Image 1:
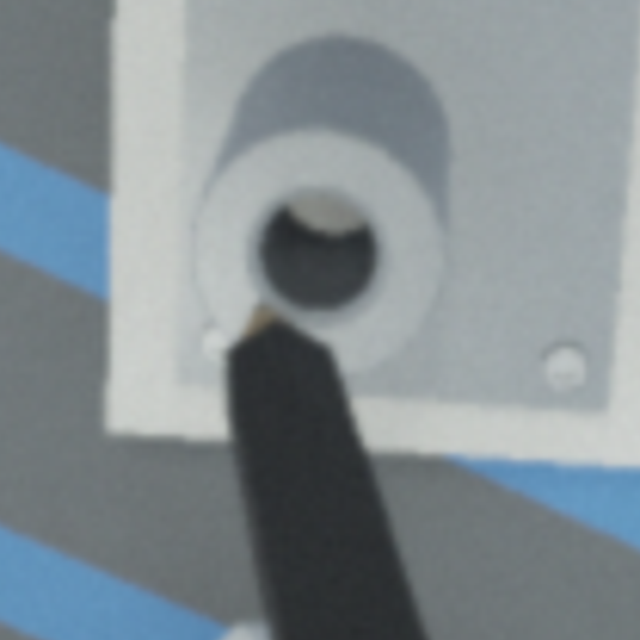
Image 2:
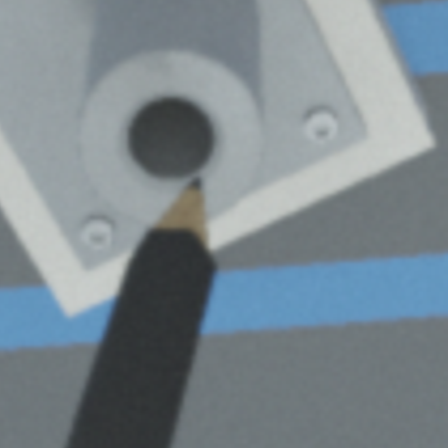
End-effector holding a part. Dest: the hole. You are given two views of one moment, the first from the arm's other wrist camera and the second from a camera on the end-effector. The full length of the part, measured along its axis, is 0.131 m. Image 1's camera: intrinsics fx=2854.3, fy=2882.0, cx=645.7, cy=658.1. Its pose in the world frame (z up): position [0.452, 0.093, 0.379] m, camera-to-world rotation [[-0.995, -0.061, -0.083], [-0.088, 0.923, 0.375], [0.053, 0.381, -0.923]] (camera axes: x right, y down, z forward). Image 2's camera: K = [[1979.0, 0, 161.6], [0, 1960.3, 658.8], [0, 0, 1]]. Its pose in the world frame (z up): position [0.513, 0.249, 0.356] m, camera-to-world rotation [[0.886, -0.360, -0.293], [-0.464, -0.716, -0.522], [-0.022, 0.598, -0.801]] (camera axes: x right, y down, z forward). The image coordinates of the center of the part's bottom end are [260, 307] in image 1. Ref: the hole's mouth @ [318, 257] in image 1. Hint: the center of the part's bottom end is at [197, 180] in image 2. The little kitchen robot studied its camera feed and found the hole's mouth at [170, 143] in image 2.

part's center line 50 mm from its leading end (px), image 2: [131, 400]
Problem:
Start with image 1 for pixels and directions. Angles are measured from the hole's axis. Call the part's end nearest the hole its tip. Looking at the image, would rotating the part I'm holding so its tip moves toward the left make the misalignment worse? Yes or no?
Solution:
Yes
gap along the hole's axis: 17.5 mm
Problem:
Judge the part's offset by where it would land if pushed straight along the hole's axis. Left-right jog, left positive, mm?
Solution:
-4.3 mm
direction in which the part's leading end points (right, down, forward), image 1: [-0.19, -0.39, 0.90]
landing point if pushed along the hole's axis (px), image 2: [198, 126]
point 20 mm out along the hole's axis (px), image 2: [167, 206]
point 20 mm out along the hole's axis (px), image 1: [306, 314]
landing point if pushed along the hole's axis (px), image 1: [273, 258]
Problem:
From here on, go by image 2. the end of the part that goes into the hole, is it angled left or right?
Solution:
right
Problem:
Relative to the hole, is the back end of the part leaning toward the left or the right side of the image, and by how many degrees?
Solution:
Toward the left side, 7 degrees
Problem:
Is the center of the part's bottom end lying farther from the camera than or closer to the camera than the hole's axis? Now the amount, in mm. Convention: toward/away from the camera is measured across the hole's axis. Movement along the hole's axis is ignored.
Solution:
closer, 2.4 mm
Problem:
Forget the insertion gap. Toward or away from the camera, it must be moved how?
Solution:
Away from the camera
